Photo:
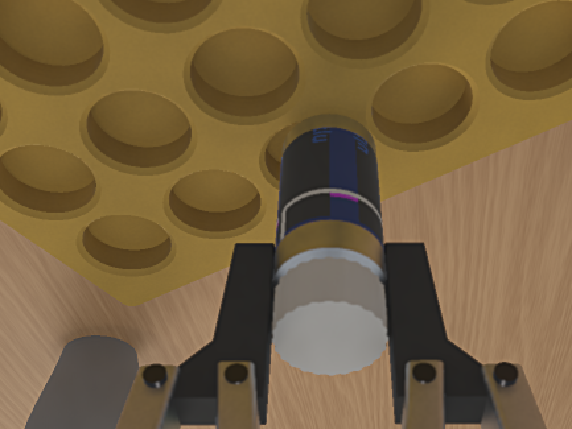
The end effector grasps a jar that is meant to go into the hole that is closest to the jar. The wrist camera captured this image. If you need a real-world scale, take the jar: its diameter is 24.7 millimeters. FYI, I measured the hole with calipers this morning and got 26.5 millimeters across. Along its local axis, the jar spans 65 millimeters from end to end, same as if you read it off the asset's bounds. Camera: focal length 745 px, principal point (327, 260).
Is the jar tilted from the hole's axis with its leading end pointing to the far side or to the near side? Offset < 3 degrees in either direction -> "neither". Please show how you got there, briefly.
If it were straight, the jar would be seen about 44° from end-on
It's seen about 36° from end-on
Its back end leans 44 - 36 = 8° to the near side, so its leading end points to the far side
Answer: far side

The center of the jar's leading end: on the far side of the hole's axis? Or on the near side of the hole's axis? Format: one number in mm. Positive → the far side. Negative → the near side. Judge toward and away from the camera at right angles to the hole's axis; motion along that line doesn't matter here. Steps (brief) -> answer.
Leading end at (329, 149), hole at (313, 160)
Gap along the axis ≈ 3.2 mm
Pushed straight in, it lands at (328, 141)
Its miss has a component of 17.8 px to the near side
Scale that way ≈ 2.7 px/mm
Offset = 17.8 / 2.7 = 6.6 mm
Answer: -6.6

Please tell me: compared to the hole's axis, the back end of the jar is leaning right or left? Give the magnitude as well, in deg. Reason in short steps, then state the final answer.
Leading end at (329, 149)
50 mm back along its center line: (329, 286)
If it were straight, that would be at (346, 305)
The difference has a component of 15.0 px left
At about 4.56 px/mm, that's 15.0 / 4.56 = 3.3 mm
Its back end leans asin(3.3 / 50) = 4° that way, so its leading end points right
Answer: left, 4 degrees
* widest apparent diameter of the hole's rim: 96 px
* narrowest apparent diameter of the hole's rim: 69 px
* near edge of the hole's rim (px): (309, 124)
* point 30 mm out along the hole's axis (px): (321, 245)
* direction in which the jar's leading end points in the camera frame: [0.00, -0.70, 0.71]
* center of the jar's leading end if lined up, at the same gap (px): (314, 168)
